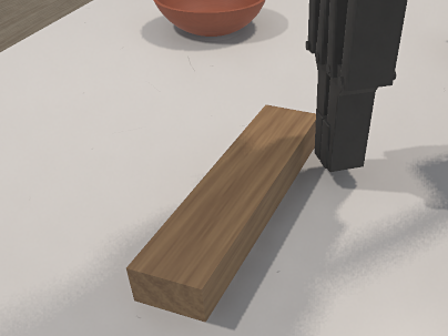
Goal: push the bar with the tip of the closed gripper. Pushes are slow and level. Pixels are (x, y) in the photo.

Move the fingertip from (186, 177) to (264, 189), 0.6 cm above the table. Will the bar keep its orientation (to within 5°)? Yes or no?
No
